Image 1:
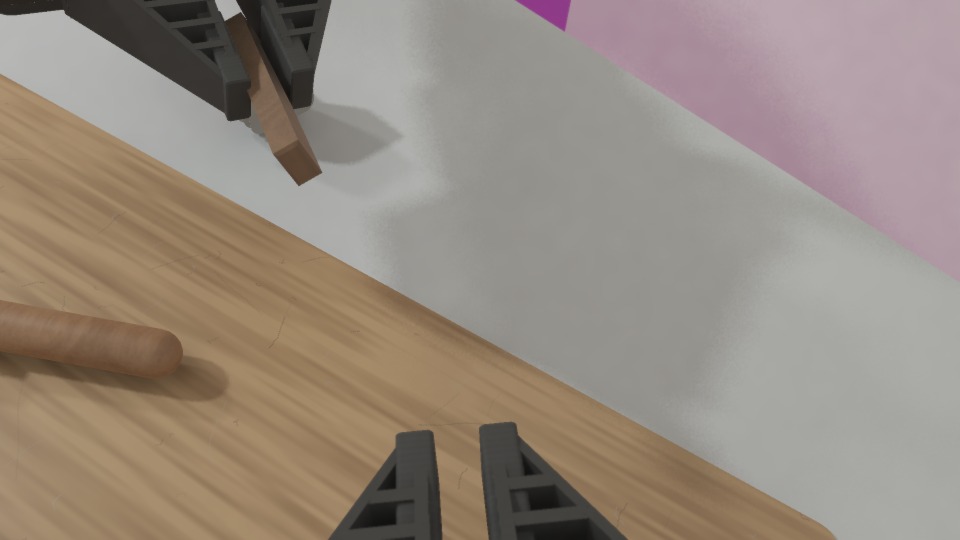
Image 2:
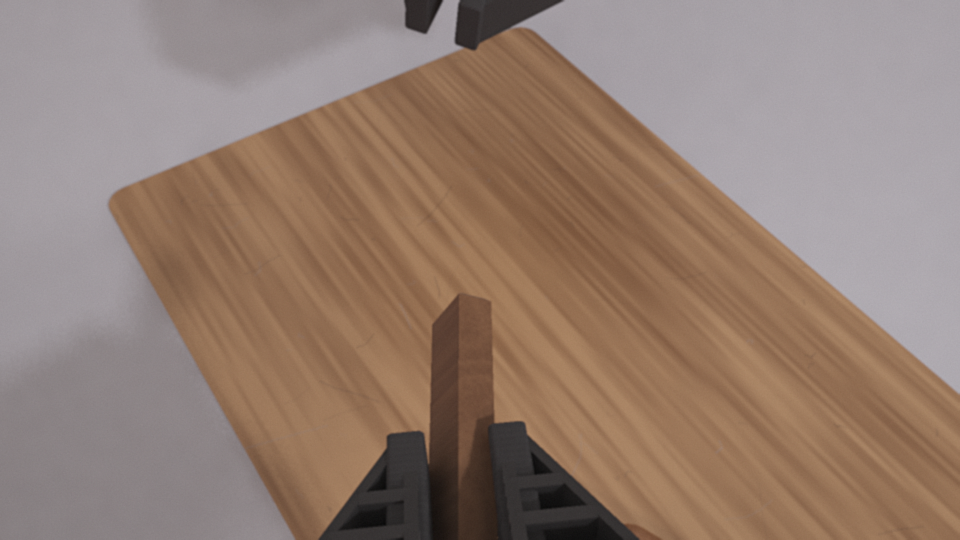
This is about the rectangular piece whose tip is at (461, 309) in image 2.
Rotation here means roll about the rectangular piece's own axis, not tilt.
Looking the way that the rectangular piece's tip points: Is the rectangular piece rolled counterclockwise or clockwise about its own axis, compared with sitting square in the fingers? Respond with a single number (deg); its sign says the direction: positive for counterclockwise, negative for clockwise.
-27
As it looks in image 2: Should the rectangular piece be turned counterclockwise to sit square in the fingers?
Yes
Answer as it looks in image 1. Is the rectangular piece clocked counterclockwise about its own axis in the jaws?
Yes
